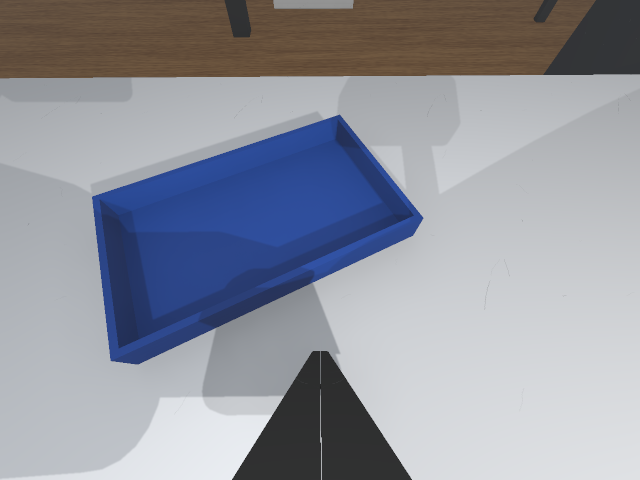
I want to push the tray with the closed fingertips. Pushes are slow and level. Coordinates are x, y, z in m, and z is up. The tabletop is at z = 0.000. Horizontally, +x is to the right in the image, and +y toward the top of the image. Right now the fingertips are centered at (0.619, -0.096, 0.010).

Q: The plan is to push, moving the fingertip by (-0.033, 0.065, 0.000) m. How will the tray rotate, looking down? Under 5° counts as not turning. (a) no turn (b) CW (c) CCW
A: a
